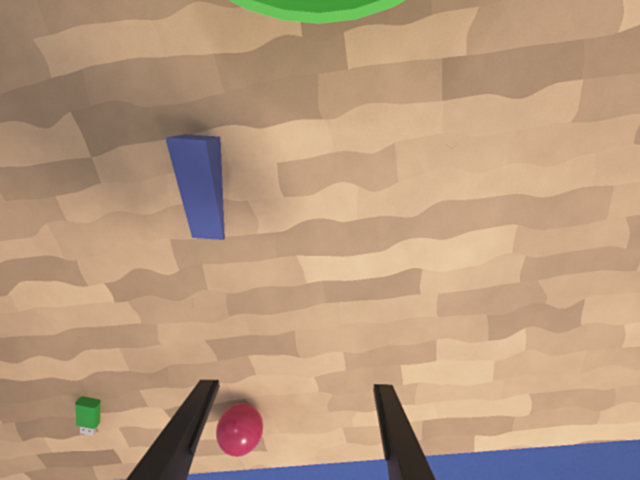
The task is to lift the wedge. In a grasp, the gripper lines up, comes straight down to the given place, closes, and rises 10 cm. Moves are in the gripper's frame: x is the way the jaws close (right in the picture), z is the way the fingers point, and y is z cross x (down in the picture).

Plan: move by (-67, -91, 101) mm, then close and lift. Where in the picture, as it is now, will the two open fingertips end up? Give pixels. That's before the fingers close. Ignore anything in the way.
(145, 139) and (252, 141)

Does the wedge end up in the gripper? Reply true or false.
true
